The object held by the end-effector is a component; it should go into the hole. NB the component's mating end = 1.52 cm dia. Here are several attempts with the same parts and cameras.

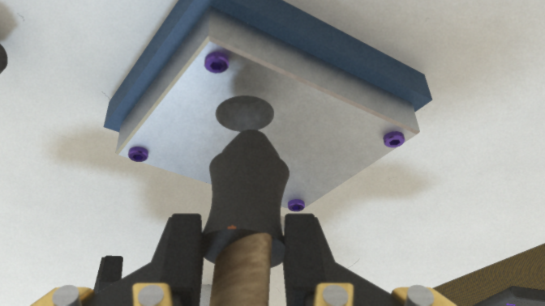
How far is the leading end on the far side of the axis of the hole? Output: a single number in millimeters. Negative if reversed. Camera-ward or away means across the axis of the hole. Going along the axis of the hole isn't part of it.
-0.4
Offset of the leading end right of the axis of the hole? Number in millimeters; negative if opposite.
1.9
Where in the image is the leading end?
(252, 139)
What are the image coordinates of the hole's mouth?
(244, 114)

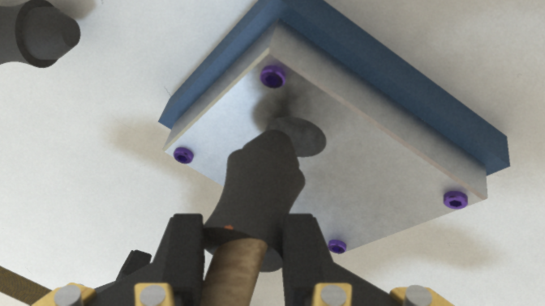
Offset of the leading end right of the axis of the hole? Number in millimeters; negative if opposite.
-4.5
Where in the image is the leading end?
(276, 139)
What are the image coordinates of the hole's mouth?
(295, 137)

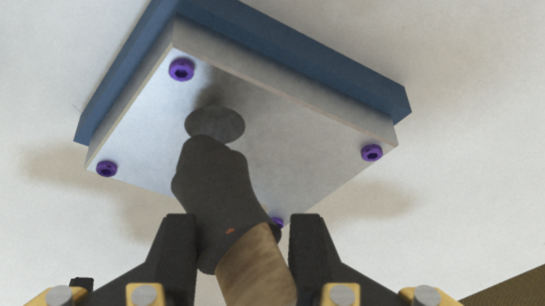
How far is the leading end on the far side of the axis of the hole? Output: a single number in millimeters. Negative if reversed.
2.4
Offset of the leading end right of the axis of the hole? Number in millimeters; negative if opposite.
-4.4
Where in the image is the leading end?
(196, 144)
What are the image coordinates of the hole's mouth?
(214, 126)

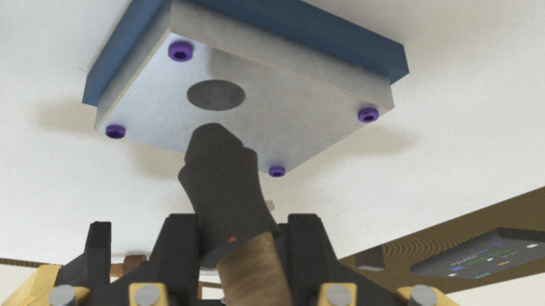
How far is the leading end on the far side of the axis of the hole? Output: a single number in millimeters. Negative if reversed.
-3.7
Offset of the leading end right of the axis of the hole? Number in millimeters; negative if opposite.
-1.9
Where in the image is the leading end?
(207, 131)
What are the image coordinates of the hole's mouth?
(216, 96)

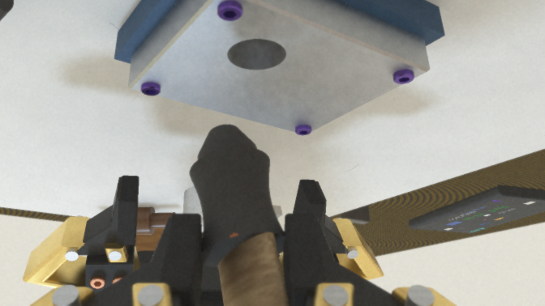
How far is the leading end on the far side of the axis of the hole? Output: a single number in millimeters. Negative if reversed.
2.0
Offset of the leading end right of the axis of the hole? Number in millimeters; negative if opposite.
-8.8
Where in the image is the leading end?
(223, 132)
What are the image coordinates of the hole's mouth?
(256, 55)

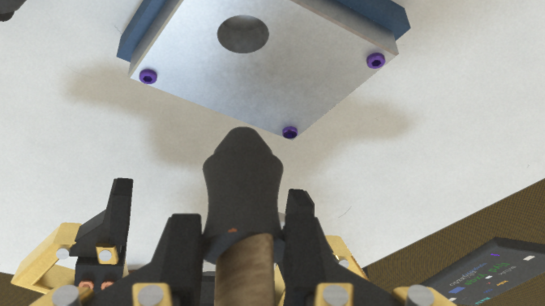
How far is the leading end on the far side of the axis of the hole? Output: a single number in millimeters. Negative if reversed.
0.0
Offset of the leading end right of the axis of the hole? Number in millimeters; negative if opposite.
0.0
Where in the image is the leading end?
(243, 135)
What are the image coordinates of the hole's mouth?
(243, 35)

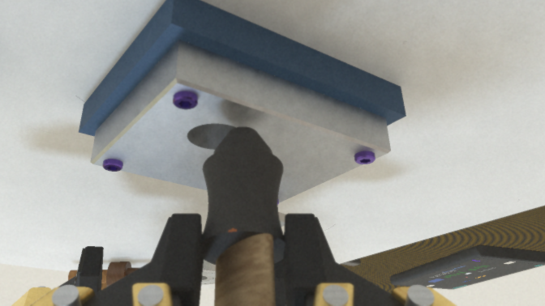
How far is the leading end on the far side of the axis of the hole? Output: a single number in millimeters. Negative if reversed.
-6.9
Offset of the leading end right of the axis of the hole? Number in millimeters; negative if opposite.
7.1
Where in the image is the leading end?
(243, 135)
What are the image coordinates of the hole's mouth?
(216, 137)

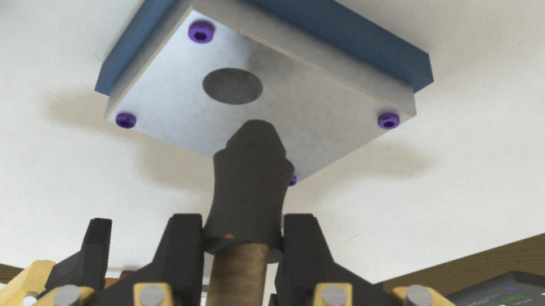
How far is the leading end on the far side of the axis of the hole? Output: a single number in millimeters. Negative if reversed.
1.1
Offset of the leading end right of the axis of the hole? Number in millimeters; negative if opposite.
7.8
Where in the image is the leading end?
(259, 127)
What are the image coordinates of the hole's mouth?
(232, 87)
